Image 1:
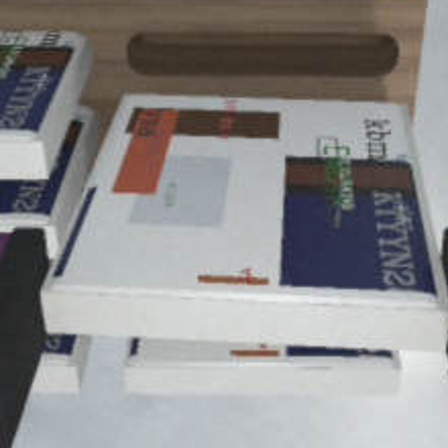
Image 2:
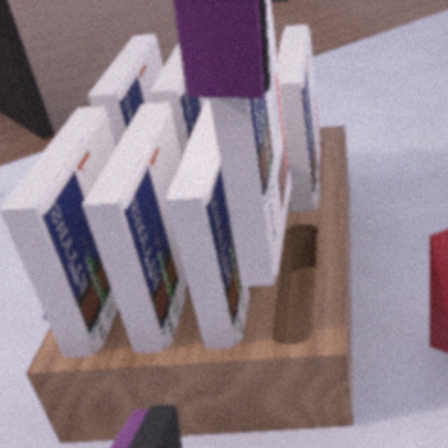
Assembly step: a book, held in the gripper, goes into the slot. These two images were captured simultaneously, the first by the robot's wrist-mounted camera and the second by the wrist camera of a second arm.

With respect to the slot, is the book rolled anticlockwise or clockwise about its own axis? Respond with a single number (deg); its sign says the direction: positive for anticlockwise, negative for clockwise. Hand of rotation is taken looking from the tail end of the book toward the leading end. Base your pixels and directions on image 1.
0
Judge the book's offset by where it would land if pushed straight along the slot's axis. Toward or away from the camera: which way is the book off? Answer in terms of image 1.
Away from the camera
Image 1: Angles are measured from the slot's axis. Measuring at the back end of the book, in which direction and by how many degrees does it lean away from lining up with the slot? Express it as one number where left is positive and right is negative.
+3°
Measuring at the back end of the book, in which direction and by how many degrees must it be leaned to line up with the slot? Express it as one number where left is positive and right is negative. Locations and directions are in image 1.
-3°
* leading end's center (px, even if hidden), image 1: (261,116)
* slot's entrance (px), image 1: (262,54)
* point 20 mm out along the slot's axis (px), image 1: (262,83)
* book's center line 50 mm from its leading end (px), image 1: (251,214)
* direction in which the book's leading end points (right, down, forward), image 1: [0.07, -0.49, 0.87]
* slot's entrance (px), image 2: (297,277)
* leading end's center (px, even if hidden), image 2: (268,228)
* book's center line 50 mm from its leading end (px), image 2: (251,104)
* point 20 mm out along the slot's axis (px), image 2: (291,237)
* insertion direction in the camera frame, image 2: [0.05, 0.78, 0.62]
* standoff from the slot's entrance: 25 mm
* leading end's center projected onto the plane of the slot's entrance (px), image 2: (277,278)
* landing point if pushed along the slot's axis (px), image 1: (261,78)
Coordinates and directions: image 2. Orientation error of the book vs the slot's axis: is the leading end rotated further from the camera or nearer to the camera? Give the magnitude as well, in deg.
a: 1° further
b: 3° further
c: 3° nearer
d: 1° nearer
c
